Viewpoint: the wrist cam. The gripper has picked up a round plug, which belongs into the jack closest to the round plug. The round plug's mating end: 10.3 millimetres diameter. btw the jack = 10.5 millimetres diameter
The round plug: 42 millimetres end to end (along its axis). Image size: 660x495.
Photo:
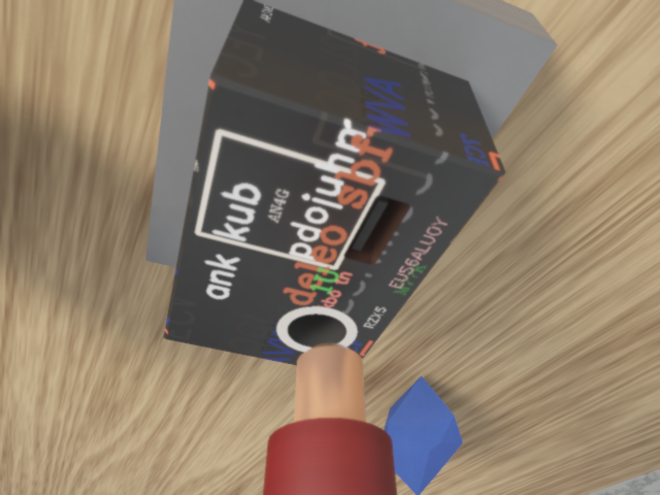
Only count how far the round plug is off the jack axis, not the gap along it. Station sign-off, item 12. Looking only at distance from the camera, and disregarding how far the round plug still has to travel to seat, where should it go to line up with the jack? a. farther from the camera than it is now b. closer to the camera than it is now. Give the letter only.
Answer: a
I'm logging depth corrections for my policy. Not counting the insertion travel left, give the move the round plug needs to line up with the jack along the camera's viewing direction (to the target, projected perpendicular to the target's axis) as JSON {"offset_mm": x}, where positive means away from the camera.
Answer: {"offset_mm": 4.5}
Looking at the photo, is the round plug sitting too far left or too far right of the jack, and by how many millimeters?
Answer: Too far right, 2.3 mm
